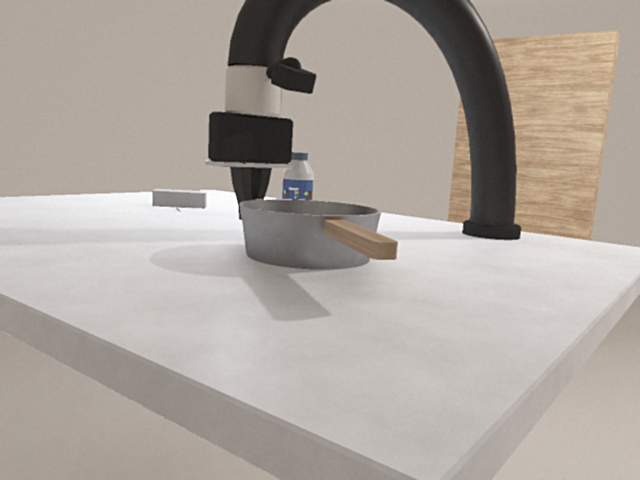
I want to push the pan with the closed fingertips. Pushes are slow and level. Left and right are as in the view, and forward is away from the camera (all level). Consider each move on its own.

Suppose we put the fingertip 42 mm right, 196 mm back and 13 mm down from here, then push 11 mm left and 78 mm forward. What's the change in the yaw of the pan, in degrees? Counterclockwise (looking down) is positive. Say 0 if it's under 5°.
-31

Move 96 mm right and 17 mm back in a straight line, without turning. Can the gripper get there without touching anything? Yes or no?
No

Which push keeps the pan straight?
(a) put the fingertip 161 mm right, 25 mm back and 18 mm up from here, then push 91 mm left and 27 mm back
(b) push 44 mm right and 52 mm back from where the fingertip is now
(b)

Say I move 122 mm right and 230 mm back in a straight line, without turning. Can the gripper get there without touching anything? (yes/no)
no
